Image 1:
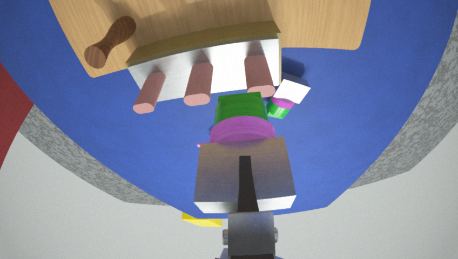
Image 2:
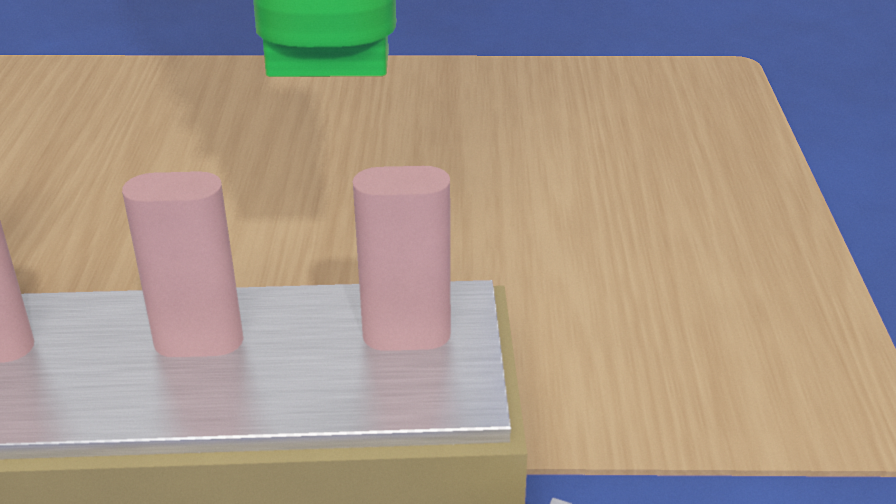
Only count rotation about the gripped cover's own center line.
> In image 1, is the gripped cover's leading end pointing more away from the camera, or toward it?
Away
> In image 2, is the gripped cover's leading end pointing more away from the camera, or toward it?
Away
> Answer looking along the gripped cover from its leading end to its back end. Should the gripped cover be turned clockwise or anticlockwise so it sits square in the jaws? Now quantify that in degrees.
9 degrees anticlockwise
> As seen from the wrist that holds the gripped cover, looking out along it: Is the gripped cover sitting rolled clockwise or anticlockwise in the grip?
Anticlockwise
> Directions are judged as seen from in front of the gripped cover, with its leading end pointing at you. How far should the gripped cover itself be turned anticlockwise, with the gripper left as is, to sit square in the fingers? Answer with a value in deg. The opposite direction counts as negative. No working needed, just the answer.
+9
